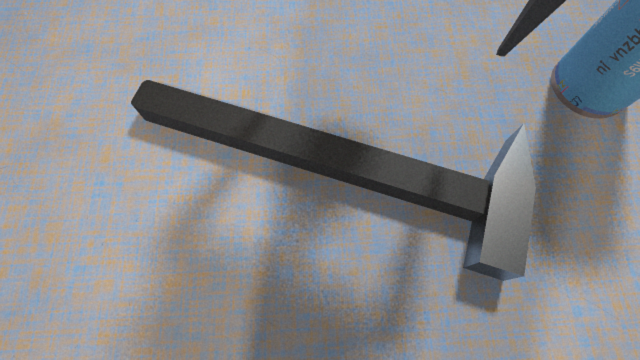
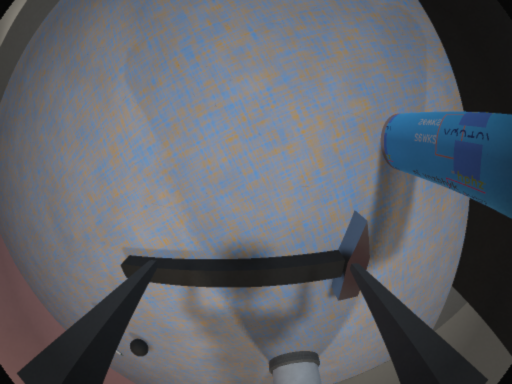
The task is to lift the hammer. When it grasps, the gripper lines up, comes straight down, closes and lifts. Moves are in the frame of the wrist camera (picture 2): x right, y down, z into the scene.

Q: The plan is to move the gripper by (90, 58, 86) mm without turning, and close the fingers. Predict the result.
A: It's held firmly, and lifts cleanly.

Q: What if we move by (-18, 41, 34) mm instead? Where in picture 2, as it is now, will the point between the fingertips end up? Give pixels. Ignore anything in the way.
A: (229, 302)

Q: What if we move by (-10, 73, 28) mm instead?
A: (241, 338)

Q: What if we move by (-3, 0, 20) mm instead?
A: (248, 258)

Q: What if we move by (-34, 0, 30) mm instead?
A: (203, 251)
